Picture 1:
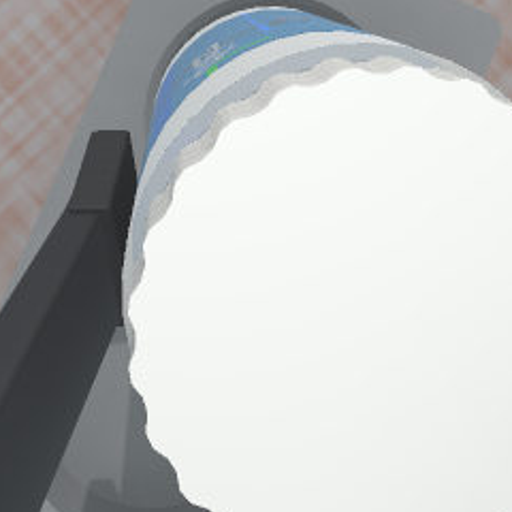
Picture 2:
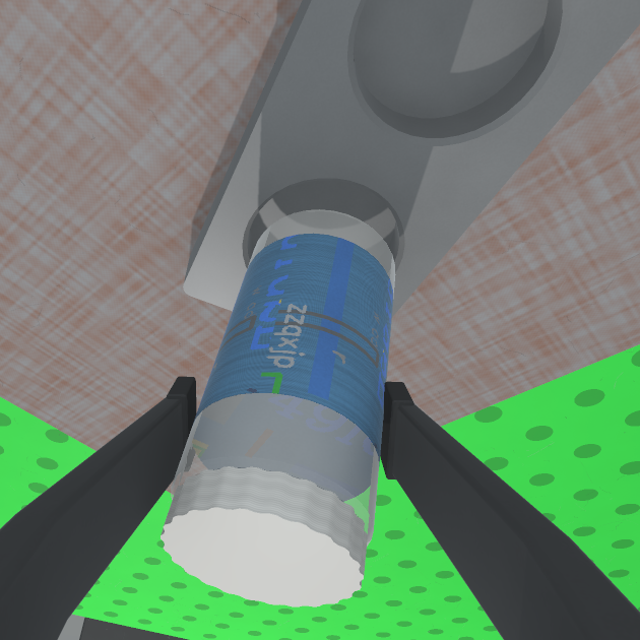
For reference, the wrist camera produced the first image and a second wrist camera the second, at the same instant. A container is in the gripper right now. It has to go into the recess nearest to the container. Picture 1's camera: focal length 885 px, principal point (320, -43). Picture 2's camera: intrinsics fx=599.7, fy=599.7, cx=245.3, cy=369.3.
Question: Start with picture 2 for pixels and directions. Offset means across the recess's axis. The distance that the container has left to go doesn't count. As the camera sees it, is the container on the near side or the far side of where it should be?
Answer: the far side
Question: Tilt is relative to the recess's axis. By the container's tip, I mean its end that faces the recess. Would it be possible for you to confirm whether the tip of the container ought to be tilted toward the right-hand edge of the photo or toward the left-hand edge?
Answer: It ought to be tilted toward the left-hand edge.
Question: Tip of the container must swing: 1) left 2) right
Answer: 1
